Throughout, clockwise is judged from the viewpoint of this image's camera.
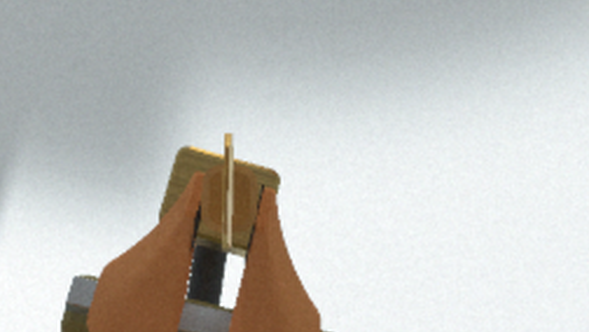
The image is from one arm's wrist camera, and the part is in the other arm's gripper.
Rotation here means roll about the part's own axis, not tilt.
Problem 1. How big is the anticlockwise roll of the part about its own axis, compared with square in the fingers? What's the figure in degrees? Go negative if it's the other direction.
+12
